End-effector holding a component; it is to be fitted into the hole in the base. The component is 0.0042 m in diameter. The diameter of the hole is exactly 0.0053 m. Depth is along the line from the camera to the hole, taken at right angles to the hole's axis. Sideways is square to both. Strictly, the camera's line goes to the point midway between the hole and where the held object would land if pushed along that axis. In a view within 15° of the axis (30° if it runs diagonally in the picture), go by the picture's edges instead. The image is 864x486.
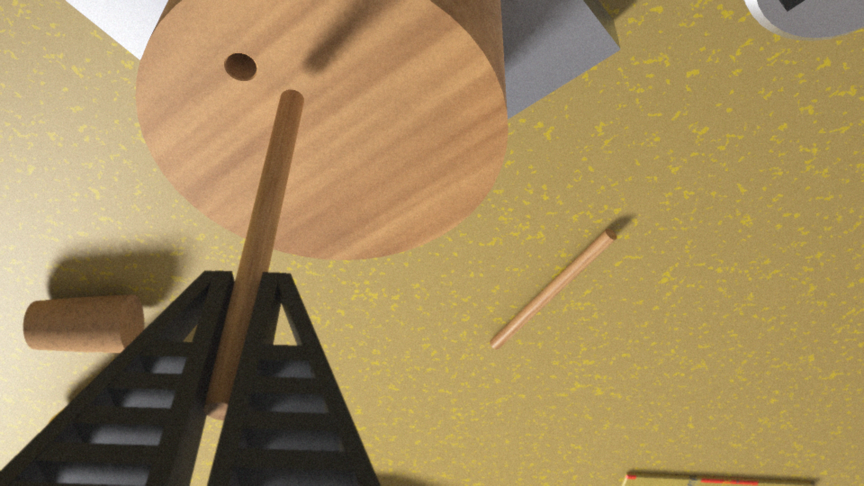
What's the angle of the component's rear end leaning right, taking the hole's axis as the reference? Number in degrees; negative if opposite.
+0.7
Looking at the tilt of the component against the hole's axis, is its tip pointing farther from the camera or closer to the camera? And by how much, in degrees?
1.4° closer
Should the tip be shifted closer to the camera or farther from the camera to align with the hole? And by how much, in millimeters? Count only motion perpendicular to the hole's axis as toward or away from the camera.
1 mm closer
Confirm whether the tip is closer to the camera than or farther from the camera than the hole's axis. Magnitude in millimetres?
1 mm farther
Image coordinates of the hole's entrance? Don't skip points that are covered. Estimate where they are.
[241, 67]
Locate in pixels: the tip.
[292, 99]
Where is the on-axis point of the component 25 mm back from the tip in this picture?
[269, 201]
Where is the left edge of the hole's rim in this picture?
[225, 62]
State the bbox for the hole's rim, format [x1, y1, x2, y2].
[225, 53, 256, 79]
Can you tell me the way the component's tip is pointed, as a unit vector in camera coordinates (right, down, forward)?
[0.03, -0.74, 0.68]
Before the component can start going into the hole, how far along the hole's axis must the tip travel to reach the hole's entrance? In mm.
3 mm
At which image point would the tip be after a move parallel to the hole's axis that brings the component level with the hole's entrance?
[295, 88]
